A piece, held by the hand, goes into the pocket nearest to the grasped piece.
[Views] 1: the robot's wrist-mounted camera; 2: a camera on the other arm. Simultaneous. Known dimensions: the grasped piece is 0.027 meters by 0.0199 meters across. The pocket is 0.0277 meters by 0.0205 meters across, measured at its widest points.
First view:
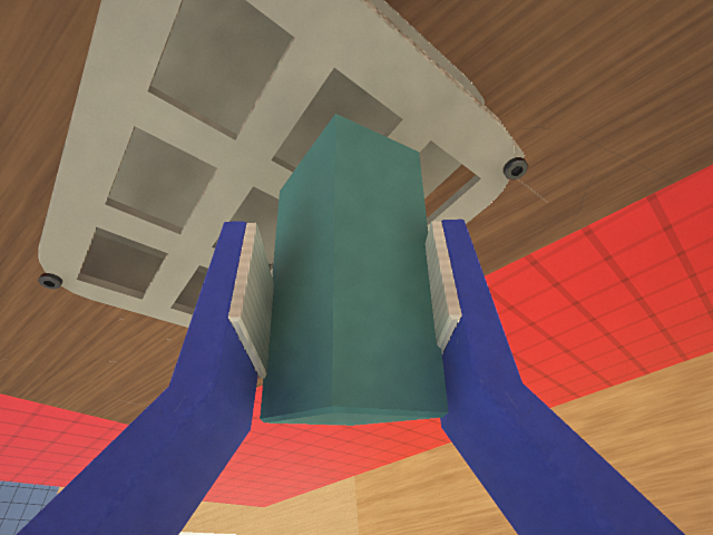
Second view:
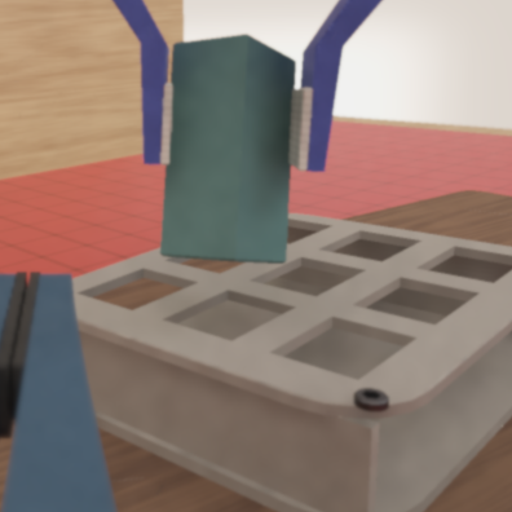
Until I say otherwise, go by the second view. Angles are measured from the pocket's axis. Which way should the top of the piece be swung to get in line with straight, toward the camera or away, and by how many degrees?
Toward the camera, 17°

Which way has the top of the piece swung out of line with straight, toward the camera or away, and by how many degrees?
Away from the camera, 17°

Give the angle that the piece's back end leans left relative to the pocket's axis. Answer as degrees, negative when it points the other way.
-3

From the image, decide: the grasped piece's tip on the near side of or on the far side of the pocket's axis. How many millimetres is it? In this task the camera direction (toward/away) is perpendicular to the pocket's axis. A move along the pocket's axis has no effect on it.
near side, 1 mm

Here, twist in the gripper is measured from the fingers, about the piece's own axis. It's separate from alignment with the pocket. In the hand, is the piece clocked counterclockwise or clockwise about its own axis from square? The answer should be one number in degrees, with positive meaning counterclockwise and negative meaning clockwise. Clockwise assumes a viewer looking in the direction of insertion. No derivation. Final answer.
-31

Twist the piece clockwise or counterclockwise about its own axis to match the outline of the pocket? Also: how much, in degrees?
clockwise, 7°

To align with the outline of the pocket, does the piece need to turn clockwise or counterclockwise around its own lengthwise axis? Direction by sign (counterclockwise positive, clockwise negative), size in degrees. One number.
-7

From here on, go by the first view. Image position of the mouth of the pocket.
(335, 140)

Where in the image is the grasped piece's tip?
(344, 170)

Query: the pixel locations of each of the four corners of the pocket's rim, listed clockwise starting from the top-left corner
(334, 67), (403, 119), (335, 196), (271, 160)

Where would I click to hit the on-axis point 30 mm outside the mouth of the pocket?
(343, 219)

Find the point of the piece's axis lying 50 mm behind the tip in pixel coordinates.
(345, 409)

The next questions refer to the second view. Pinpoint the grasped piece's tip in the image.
(224, 260)

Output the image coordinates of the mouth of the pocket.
(229, 313)

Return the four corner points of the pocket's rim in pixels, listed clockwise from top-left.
(161, 319), (228, 289), (296, 307), (231, 341)

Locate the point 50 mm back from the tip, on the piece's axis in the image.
(235, 57)

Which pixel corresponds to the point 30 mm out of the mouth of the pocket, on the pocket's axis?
(230, 195)

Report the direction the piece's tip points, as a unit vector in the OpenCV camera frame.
[-0.07, 1.00, -0.04]

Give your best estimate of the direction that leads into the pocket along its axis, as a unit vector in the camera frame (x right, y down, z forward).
[0.05, 0.97, 0.24]

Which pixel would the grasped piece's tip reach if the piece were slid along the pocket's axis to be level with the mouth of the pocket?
(224, 314)

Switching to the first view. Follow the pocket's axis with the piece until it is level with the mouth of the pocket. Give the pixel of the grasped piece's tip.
(340, 138)

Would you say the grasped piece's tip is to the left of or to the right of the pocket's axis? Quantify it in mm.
right, 1 mm

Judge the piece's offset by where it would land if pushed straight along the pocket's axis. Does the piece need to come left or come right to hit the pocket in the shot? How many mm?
Left, 1 mm
